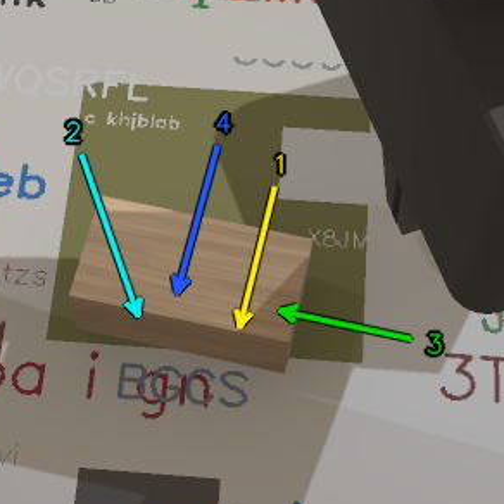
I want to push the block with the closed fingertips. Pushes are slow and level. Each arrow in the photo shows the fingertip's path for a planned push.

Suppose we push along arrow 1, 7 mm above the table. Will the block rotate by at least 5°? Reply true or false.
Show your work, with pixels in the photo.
The push goes from [274, 188] to [240, 326].
In the photo, it goes mostly down.
The center of mass is at [192, 284]. Projected to the push's height, it's at [192, 291].
The push's line passes right of the center of mass.
Pushing down, right of the center of mass, turns it clockwise.
Answer: true
